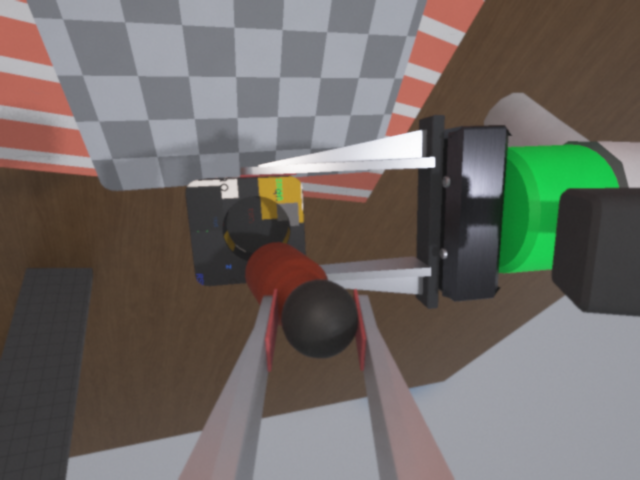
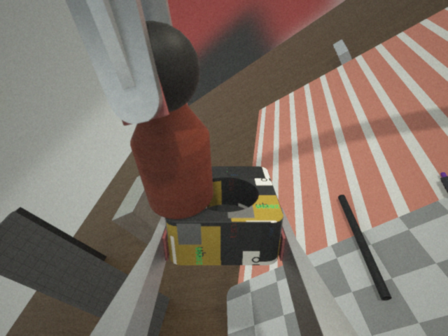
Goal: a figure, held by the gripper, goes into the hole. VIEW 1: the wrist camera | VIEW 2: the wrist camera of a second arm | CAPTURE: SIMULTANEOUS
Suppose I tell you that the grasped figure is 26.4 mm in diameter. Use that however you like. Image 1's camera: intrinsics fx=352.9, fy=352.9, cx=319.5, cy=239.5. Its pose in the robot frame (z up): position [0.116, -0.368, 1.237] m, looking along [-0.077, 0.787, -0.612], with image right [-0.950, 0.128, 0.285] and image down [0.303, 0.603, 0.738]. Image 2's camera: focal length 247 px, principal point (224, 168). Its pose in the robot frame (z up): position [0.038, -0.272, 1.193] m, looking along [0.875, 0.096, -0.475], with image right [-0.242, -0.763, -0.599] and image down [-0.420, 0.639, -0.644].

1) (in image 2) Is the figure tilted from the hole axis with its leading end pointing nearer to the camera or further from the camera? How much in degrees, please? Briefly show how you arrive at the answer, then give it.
If it were straight, the figure would be seen about 59° from end-on
It's seen about 45° from end-on
Its back end leans 59 - 45 = 14° nearer to the camera, so its leading end points further from the camera
Final answer: further, 14°
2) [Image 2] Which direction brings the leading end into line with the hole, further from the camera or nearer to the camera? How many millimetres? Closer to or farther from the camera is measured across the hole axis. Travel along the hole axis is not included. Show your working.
Leading end at (181, 194), hole at (225, 192)
Gap along the axis ≈ 3.3 mm
Pushed straight in, it lands at (181, 200)
Its miss has a component of 6.1 px nearer to the camera
Scale that way ≈ 1.25 px/mm
Offset = 6.1 / 1.25 = 4.9 mm
Final answer: further, 4.9 mm
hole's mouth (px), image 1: (256, 229)
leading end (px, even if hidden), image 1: (275, 271)
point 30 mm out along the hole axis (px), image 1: (254, 245)
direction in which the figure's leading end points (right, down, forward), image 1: [-0.39, -0.20, 0.90]
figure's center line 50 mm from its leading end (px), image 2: (157, 69)
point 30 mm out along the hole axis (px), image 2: (226, 126)
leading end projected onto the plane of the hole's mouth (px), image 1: (275, 269)
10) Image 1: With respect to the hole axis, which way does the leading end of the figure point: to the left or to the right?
left
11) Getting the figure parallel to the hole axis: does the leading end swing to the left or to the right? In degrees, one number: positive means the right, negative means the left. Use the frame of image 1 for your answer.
14
